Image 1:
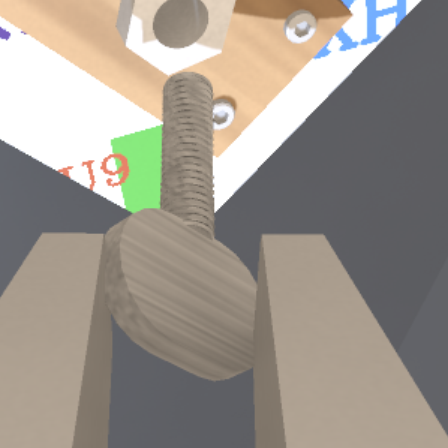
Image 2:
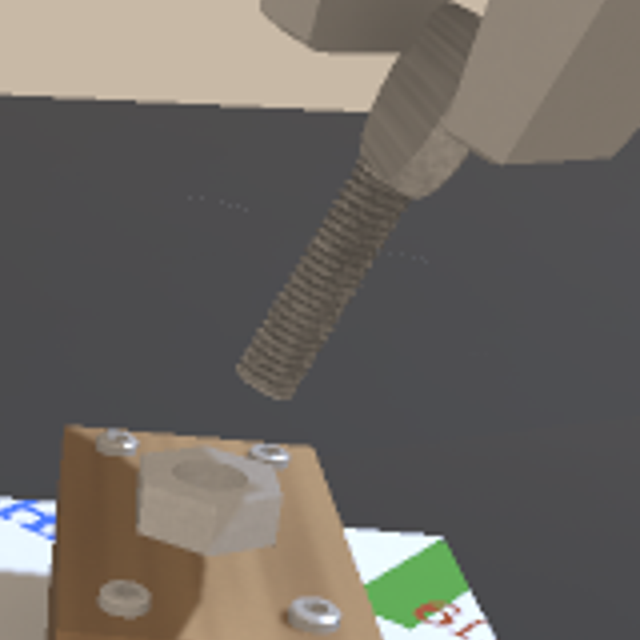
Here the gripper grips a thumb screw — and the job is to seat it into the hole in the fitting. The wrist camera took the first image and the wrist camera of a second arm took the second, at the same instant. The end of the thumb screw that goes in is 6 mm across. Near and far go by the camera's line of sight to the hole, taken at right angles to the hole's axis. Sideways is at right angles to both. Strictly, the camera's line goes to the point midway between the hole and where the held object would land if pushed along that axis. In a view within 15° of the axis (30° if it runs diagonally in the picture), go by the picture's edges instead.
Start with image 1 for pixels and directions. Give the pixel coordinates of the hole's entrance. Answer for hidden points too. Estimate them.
(180, 22)
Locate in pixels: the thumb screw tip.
(188, 88)
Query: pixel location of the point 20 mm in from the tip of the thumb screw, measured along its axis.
(186, 226)
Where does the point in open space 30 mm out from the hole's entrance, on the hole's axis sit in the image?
(264, 163)
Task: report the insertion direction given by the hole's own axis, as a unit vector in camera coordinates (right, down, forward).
[-0.27, -0.67, 0.69]
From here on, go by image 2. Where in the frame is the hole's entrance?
(210, 474)
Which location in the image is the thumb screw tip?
(262, 383)
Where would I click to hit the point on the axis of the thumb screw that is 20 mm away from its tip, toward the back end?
(377, 191)
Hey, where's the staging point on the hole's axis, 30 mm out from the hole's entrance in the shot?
(253, 153)
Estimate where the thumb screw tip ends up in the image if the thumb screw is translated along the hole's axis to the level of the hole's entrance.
(249, 473)
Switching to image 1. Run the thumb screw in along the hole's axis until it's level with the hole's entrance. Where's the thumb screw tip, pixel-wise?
(167, 50)
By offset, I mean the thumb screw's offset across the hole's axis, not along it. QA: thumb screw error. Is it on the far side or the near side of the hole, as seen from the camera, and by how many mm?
Far side, 2.4 mm
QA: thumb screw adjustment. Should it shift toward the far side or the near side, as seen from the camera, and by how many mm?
Near side, 2.4 mm
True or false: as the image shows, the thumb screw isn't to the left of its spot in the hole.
False
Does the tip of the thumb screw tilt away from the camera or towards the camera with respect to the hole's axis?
towards
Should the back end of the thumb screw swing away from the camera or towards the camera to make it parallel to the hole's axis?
towards
